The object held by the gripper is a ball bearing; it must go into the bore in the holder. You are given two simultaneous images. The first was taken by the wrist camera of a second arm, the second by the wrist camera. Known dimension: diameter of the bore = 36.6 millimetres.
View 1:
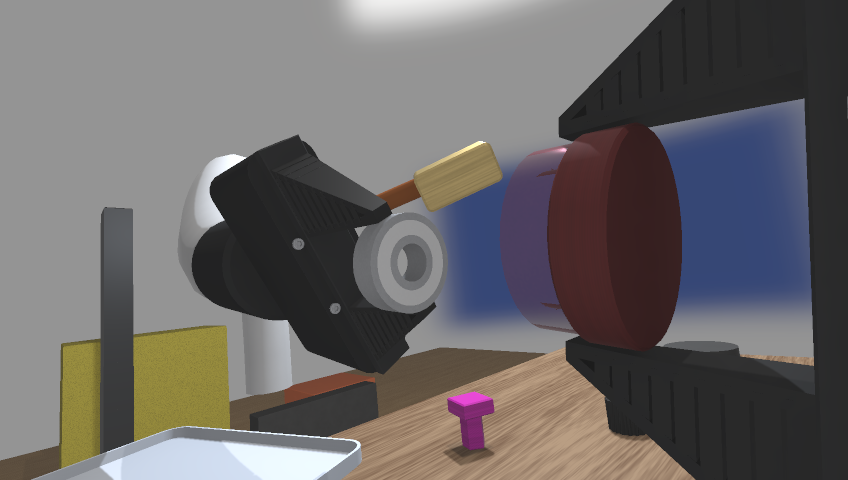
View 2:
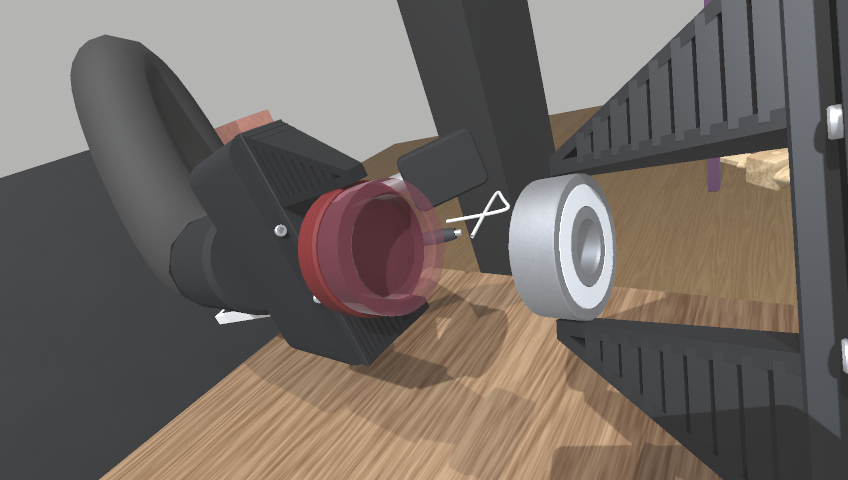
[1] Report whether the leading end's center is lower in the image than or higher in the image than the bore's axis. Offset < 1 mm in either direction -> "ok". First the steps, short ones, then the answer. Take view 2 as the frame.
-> Leading end at x=547, y=247, bore at x=397, y=246
Gap along the axis ≈ 52.0 mm
Pushed straight in, it lands at x=414, y=255
Its miss has a component of 10.6 px toward the bottom of the picture
Scale that way ≈ 2.82 px/mm
Offset = 10.6 / 2.82 = 3.8 mm
Answer: lower
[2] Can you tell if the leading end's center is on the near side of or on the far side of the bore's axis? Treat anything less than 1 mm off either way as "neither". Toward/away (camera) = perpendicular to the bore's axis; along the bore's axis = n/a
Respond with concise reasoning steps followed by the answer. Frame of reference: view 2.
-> View 2: leading end at x=547, y=247, bore at x=397, y=246
View 1: leading end at x=412, y=262, bore at x=553, y=239
Let g be the gap along the axis, d the offset away from view 2's camera, and s the offset downward in view 2
s ≈ 3.8 mm
In view 2 it looks 39.5 mm out along the axis: 0.65 g + 0.76 d - 0.02 s = 39.5
In view 1 it looks 48.1 mm out along the axis: 0.88 g + 0.43 d - 0.22 s = 48.1
Solving: g = 51.8 mm, d = 7.8 mm
Answer: far side
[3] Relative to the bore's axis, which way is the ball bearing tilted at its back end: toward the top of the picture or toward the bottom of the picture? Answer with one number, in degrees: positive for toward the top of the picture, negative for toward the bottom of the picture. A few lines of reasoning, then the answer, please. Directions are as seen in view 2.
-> Leading end at x=547, y=247
10 mm back along its center line: x=584, y=246
If it were straight, that would be at x=584, y=245
The difference has a component of 1.0 px toward the bottom of the picture
At about 4.05 px/mm, that's 1.0 / 4.05 = 0.2 mm
Its back end leans asin(0.2 / 10) = 1° that way, so its leading end points toward the top of the picture
Answer: -1
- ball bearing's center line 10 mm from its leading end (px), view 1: x=395, y=262
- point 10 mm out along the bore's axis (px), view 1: x=521, y=240
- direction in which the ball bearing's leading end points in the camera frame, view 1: [0.67, -0.05, -0.74]
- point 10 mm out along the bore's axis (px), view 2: x=417, y=244
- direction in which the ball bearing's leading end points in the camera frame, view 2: [-0.69, 0.04, 0.72]
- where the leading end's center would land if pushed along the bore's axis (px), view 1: x=543, y=265
